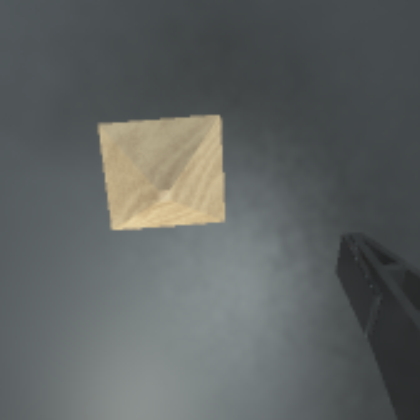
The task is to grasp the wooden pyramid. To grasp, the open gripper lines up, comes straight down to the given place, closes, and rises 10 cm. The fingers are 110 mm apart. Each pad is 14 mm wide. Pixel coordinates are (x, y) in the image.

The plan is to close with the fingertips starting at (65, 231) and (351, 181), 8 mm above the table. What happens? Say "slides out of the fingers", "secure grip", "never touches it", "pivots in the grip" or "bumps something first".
slides out of the fingers
